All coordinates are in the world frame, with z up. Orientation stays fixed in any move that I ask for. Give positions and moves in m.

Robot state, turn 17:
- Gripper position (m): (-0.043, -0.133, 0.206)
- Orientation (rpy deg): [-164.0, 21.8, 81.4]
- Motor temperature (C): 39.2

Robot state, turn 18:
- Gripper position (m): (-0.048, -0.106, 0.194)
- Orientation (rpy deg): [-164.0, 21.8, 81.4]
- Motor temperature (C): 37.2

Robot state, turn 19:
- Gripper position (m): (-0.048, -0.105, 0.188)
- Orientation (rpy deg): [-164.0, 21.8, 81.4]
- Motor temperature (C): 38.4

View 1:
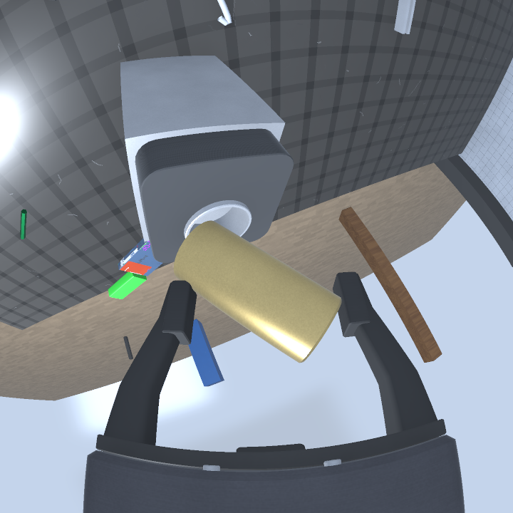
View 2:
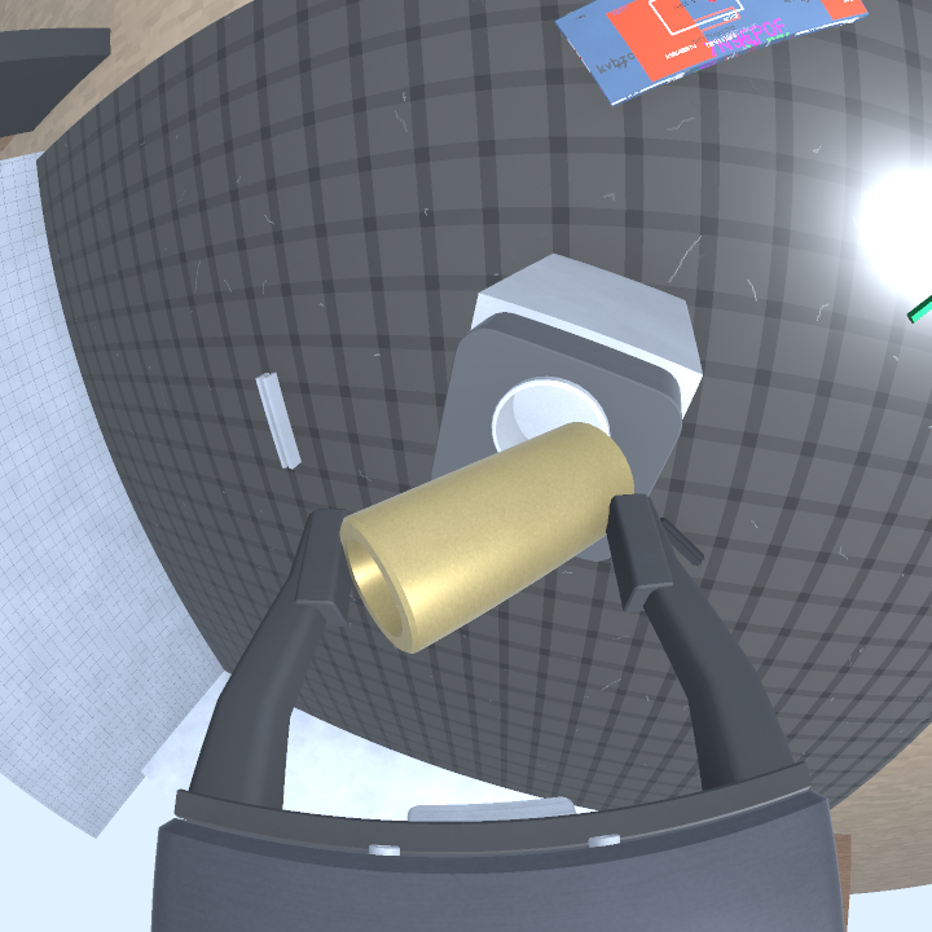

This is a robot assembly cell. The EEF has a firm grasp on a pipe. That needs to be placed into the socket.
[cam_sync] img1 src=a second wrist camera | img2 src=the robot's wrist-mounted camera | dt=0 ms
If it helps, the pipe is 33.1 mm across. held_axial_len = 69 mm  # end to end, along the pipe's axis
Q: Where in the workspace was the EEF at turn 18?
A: (-0.048, -0.106, 0.194)
